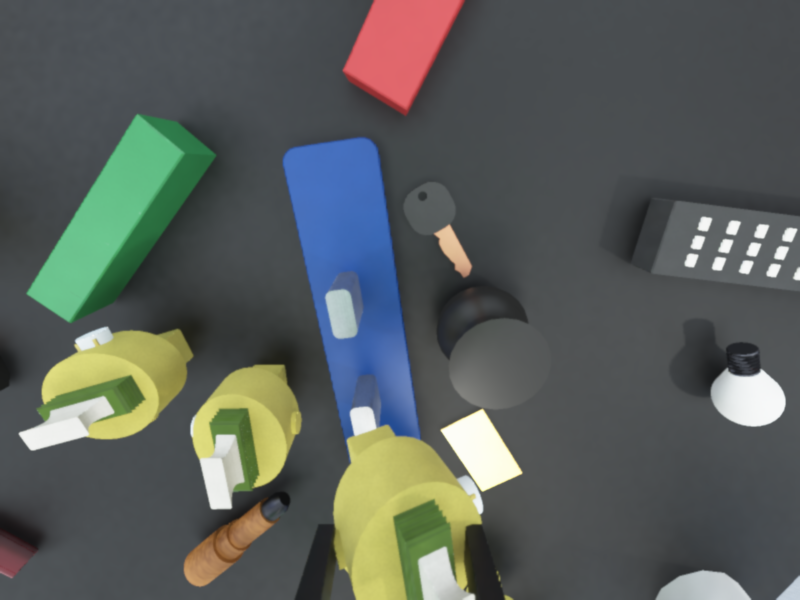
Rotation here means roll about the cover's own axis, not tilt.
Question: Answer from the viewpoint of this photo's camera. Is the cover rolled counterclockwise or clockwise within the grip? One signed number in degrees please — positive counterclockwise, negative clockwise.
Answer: 8

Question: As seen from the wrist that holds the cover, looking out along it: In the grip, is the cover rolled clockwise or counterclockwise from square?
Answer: Counterclockwise

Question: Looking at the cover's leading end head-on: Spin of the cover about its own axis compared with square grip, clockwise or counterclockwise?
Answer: Clockwise
